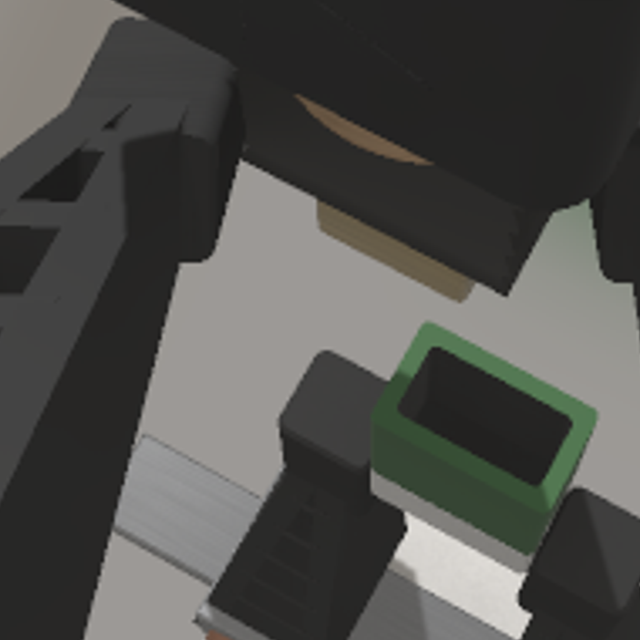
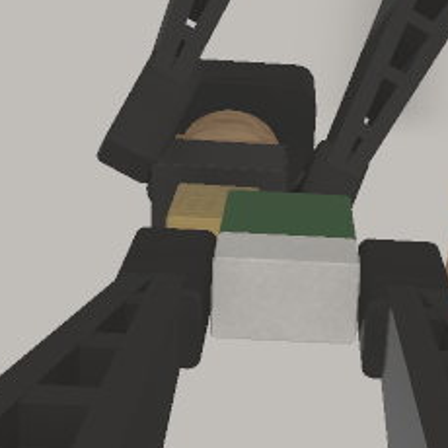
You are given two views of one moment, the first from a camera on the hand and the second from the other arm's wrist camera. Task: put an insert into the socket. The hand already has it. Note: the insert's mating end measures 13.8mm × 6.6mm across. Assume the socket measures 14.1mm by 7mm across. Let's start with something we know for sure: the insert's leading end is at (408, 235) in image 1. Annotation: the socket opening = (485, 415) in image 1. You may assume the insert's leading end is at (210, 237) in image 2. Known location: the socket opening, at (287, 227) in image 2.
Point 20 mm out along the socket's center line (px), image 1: (498, 351)
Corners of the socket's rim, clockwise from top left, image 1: (432, 343), (575, 419), (538, 490), (394, 411)
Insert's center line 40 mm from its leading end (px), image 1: (418, 33)
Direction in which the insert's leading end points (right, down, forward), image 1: [-0.06, 0.42, 0.91]
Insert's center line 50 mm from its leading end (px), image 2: (228, 158)
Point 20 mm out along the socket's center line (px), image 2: (288, 189)
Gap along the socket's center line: 14 mm
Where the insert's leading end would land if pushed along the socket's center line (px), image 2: (203, 268)
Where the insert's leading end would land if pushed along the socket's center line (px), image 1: (405, 287)

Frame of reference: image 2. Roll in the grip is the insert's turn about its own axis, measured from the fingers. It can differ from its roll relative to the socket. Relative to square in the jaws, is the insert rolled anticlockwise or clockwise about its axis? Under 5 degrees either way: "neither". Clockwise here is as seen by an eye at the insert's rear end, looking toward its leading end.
Clockwise

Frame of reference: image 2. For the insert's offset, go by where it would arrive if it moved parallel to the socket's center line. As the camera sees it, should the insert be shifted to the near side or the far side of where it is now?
the near side

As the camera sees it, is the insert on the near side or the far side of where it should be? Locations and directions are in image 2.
the far side
